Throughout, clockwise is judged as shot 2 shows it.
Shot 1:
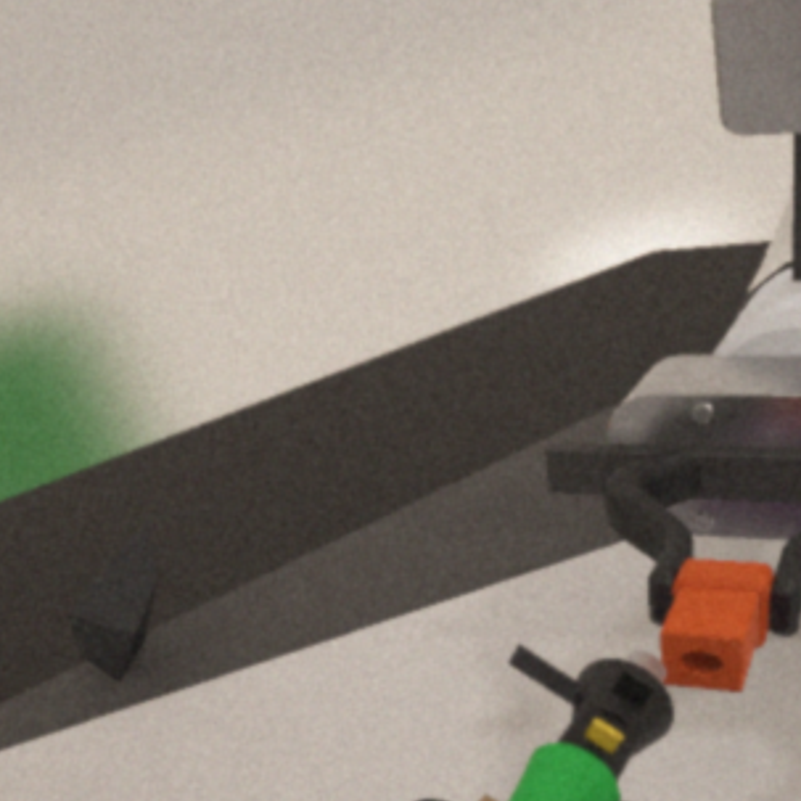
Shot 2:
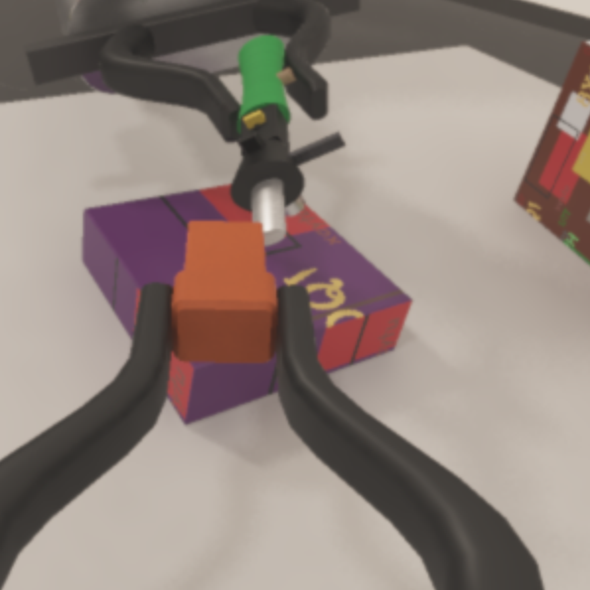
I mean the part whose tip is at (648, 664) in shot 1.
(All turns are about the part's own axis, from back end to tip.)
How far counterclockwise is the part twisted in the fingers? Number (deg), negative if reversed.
25.4
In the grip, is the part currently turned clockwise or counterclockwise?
counterclockwise
